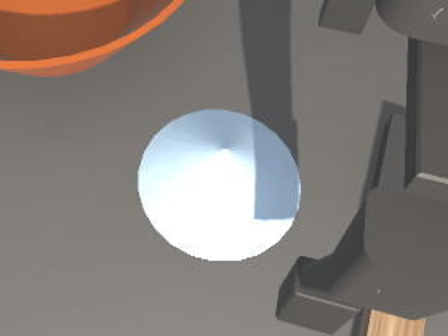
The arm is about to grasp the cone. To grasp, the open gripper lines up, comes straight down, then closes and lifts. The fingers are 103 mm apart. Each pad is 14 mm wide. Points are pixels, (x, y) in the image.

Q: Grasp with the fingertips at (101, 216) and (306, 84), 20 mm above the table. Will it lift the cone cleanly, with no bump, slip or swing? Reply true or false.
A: false
